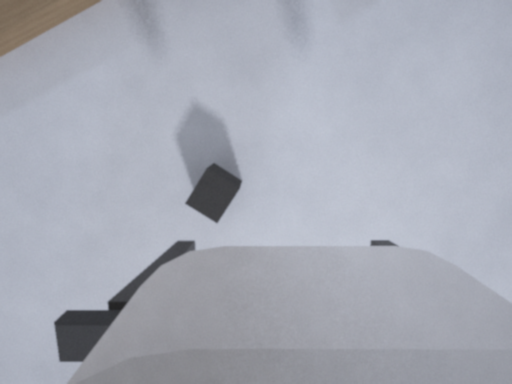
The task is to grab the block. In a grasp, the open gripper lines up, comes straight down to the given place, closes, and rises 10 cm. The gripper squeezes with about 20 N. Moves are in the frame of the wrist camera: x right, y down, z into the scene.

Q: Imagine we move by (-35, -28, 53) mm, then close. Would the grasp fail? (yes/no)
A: no

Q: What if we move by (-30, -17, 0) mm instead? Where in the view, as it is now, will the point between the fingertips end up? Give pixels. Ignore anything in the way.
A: (212, 205)

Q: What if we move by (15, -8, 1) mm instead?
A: (316, 227)

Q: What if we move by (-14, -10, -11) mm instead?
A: (249, 224)
